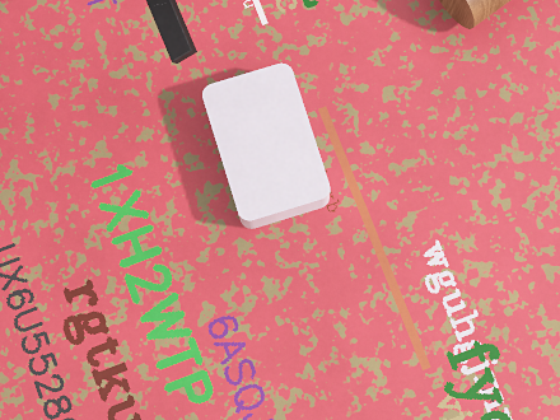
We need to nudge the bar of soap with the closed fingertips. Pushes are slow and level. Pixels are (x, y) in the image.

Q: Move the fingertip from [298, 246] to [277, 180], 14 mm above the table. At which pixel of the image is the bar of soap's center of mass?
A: [266, 146]

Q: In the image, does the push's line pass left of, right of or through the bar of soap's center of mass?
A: Through it

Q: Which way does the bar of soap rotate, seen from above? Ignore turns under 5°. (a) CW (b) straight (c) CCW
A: b
